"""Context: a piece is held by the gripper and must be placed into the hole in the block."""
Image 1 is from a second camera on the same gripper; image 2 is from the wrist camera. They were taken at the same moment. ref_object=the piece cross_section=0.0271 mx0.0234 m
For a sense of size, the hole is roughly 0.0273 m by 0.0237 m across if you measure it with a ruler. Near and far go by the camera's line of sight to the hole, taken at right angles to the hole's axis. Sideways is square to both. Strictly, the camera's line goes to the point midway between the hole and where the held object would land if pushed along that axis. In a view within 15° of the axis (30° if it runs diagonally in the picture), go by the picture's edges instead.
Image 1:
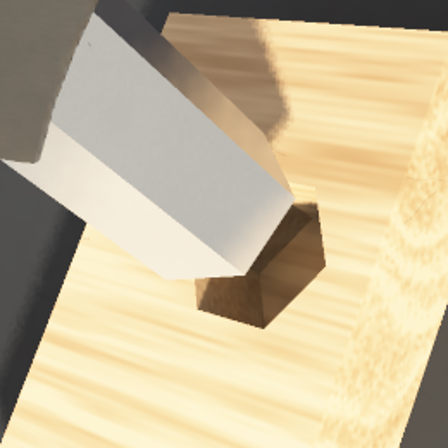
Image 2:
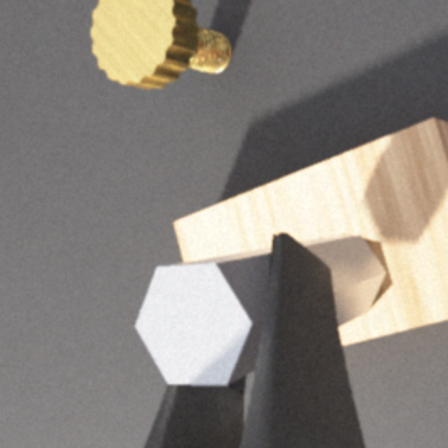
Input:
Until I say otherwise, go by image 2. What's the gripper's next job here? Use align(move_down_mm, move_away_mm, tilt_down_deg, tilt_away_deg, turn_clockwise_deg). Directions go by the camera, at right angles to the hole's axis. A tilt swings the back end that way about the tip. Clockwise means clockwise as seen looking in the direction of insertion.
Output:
align(0.1, 2.5, -3, 5, 17)
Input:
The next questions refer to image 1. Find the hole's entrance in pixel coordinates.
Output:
(255, 249)
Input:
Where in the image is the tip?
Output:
(215, 206)
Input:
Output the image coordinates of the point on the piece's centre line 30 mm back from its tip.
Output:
(106, 115)
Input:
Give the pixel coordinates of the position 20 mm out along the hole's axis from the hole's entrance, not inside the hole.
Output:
(180, 204)
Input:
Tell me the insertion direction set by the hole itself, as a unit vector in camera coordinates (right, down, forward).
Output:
[0.67, 0.39, 0.63]
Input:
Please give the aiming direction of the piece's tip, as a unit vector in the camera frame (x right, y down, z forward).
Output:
[0.60, 0.46, 0.66]
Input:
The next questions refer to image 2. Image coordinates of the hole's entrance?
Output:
(354, 272)
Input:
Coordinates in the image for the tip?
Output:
(343, 274)
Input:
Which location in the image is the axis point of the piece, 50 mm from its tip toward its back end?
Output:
(268, 299)
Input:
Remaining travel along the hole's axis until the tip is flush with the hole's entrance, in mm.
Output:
12.7 mm
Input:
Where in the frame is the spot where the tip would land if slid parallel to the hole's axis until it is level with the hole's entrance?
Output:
(361, 271)
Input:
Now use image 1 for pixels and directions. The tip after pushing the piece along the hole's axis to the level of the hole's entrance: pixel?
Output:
(261, 234)
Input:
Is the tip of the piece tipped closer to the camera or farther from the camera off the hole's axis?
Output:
farther
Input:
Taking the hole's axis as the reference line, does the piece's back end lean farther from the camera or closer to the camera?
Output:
closer
